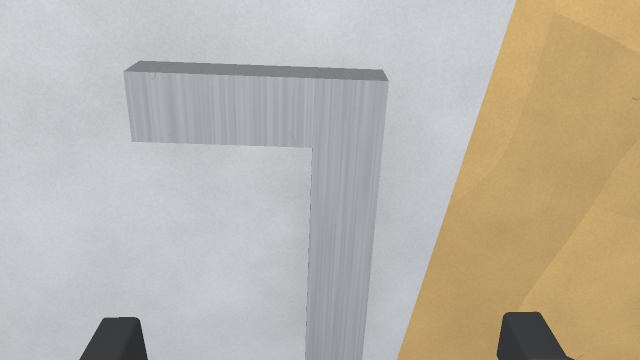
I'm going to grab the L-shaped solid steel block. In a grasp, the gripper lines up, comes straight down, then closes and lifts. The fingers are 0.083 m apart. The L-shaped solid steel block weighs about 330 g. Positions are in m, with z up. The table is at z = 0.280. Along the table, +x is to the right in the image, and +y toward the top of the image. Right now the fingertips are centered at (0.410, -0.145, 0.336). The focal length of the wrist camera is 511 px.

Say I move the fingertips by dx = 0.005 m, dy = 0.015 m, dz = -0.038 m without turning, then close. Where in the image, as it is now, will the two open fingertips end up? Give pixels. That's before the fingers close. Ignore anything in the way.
(193, 208) and (480, 204)

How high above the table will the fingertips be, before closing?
0.019 m

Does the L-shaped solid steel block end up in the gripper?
No.
